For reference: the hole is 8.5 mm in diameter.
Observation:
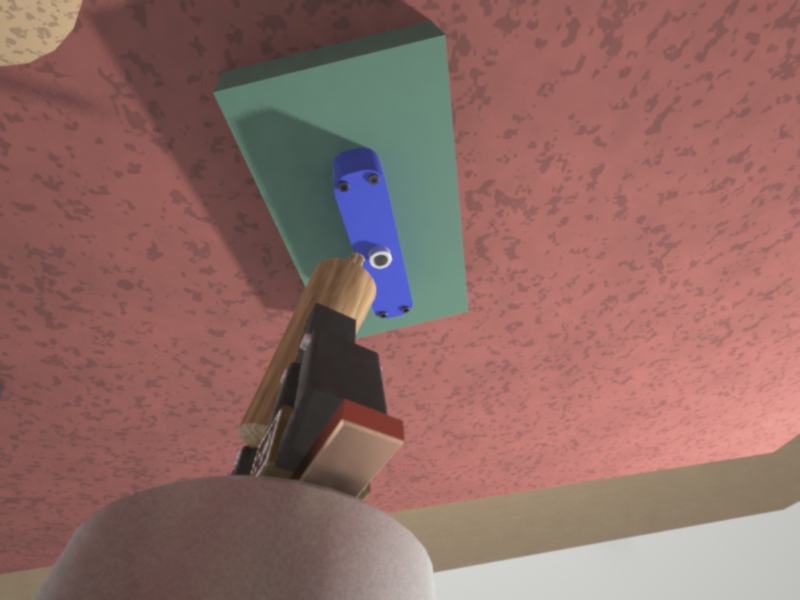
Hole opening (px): [380, 260]
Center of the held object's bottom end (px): [357, 258]
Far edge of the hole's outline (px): [381, 266]
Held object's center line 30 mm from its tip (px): [339, 295]
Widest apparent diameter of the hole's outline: 15 px
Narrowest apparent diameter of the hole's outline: 12 px
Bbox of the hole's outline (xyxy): [373, 254, 388, 266]
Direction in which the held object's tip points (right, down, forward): [0.21, -0.65, 0.73]
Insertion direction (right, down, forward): [-0.16, -0.69, 0.70]
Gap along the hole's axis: 9.3 mm
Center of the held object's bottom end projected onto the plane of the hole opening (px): [355, 247]
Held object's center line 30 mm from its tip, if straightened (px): [362, 297]
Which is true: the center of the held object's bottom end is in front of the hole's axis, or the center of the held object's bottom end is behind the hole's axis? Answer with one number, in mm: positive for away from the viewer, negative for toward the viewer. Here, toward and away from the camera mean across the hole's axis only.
-11.5
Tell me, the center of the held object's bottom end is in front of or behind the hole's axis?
In front
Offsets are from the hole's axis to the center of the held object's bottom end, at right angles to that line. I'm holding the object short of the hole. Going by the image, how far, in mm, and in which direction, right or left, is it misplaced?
12.2 mm, left
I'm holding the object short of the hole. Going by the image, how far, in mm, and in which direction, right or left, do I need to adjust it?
12.2 mm, right
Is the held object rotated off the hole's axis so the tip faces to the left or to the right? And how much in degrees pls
Right, 20.8°
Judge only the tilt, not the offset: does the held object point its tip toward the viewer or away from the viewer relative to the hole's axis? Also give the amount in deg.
Away, 5.0°
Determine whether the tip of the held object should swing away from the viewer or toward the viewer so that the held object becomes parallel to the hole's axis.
Toward
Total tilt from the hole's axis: 21.4°
